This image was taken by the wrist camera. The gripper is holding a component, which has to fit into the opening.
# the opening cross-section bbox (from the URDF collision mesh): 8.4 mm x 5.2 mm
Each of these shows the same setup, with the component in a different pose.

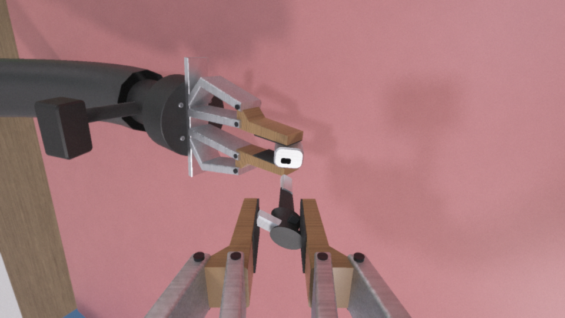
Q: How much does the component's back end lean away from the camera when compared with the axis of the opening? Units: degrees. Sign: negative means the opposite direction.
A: 0.6
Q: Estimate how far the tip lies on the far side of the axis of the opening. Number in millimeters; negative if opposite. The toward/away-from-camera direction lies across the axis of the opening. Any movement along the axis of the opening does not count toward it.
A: 3
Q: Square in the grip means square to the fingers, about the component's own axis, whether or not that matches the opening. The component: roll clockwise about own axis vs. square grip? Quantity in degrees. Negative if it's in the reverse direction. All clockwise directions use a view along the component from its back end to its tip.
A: 30.6
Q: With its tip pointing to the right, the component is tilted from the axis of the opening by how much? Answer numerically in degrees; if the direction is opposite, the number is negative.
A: 0.5

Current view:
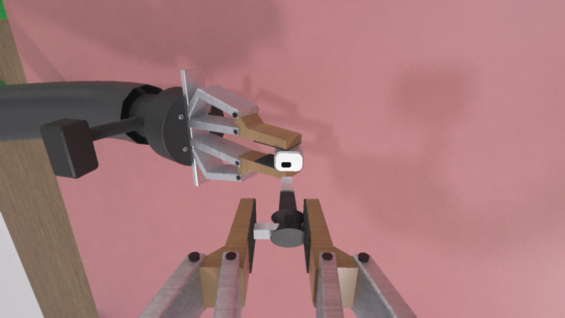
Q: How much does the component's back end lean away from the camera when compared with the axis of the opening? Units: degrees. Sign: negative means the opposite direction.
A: 0.0
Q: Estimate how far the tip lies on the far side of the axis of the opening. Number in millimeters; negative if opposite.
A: 0
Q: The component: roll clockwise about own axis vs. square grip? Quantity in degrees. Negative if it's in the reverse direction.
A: 0.0
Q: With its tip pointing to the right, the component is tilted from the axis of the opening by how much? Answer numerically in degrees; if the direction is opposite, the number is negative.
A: 0.0

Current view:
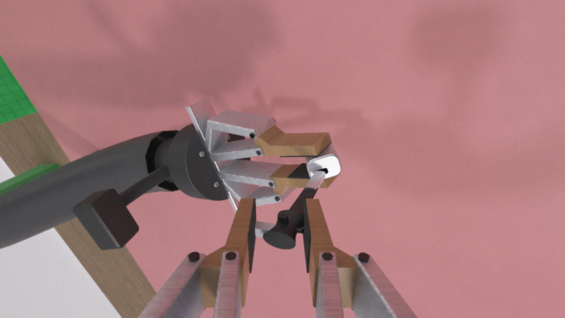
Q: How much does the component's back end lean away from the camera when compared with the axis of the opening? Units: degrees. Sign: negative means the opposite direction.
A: 1.0
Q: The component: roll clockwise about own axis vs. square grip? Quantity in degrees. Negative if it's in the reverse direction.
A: -13.4
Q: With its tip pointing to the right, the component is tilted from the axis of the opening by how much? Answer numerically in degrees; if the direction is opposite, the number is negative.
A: 26.5
